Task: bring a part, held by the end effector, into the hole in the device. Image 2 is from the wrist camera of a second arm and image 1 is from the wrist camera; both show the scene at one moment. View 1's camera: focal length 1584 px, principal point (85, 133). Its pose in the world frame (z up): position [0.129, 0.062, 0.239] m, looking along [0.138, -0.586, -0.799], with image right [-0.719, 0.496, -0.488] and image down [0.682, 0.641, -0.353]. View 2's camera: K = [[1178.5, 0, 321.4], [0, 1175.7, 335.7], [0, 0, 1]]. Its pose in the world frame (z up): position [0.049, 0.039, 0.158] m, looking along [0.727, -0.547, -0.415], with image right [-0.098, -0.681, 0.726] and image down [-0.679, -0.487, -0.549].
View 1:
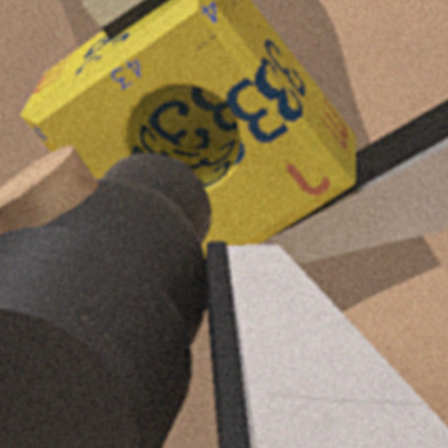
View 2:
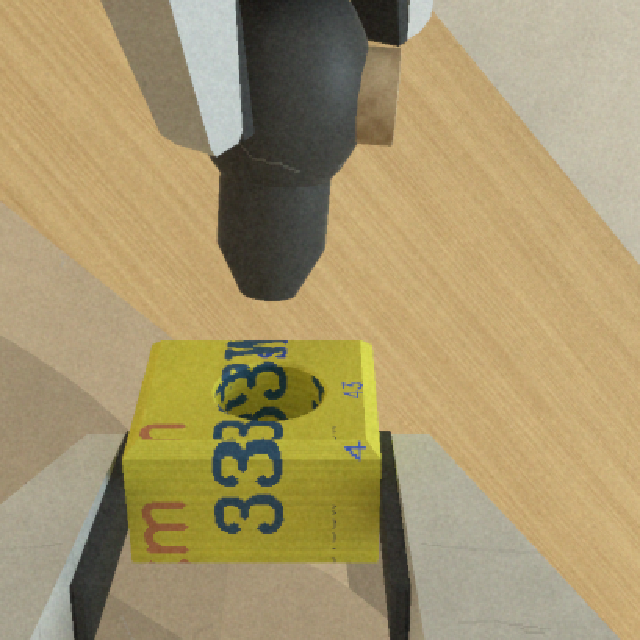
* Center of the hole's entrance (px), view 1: (182, 139)
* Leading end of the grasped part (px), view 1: (168, 185)
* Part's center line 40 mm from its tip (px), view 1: (39, 383)
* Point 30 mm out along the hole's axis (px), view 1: (146, 258)
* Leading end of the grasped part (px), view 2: (268, 291)
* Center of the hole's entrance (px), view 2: (270, 390)
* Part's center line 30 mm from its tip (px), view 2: (285, 18)
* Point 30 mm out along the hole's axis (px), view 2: (263, 147)
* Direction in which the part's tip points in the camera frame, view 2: [-0.08, 0.93, 0.36]
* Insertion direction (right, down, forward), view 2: [0.00, 0.88, 0.48]
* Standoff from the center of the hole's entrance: 13.1 mm
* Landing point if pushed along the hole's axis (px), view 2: (270, 390)
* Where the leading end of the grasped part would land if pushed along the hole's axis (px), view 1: (182, 138)
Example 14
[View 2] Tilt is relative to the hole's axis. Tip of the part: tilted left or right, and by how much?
Left by 5°
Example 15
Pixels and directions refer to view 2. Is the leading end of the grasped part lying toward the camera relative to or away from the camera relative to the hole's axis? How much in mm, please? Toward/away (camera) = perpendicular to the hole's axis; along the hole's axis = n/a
Toward, 0.1 mm
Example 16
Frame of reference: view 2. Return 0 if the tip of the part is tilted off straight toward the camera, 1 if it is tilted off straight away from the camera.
0
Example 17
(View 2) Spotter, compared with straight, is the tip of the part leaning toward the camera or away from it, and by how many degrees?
Toward the camera, 7°
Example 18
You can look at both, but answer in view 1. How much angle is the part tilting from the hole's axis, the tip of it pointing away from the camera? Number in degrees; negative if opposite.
-3
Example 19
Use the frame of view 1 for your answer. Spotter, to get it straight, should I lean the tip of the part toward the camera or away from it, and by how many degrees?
Away from the camera, 3°
